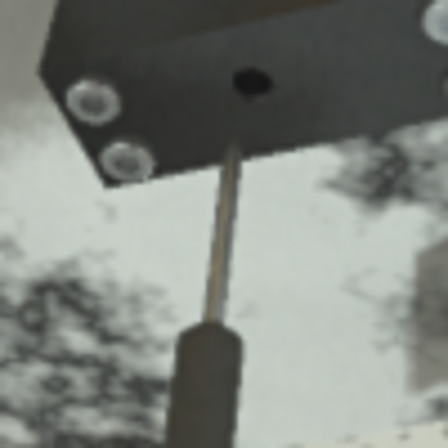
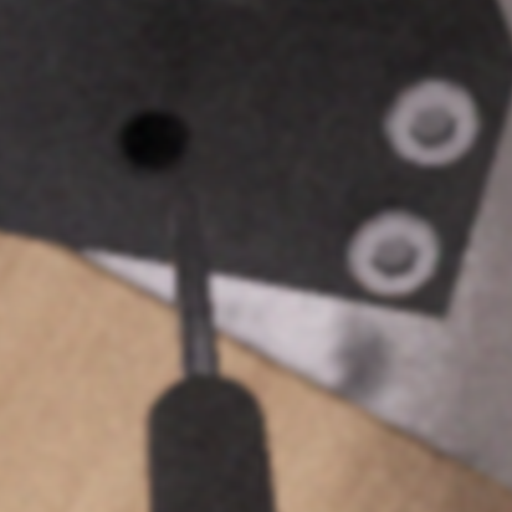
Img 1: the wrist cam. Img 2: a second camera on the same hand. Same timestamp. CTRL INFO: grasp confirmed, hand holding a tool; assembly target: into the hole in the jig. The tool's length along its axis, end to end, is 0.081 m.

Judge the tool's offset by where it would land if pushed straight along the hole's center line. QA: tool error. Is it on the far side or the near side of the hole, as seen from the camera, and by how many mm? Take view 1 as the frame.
Far side, 1 mm
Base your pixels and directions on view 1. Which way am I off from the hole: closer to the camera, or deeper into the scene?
Deeper into the scene.
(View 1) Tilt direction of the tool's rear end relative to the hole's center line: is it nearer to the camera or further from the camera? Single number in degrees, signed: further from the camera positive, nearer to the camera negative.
0.5
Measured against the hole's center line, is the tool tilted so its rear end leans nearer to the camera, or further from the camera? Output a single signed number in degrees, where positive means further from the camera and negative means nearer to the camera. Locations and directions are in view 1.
0.5
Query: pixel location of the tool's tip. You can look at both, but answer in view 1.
(234, 138)
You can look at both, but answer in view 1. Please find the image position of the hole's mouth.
(251, 85)
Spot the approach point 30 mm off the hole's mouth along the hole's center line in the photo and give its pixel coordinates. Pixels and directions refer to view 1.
(230, 279)
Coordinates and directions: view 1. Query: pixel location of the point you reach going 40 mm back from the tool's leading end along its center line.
(200, 428)
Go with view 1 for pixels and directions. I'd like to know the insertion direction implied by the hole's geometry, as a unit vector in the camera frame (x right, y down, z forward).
[0.09, -0.63, 0.77]
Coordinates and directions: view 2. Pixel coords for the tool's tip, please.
(184, 188)
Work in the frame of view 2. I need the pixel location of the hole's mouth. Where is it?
(153, 144)
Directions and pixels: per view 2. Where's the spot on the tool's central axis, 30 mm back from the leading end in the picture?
(205, 430)
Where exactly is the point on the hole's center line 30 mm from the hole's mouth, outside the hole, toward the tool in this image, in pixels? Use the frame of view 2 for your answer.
(165, 369)
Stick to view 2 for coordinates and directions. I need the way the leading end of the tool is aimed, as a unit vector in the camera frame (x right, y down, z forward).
[-0.09, -0.27, 0.96]
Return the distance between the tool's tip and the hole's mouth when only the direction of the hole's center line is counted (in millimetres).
8 mm
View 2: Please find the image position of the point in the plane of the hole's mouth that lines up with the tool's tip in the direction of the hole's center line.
(180, 138)
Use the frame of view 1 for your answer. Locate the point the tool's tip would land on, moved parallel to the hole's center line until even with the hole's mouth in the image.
(240, 93)
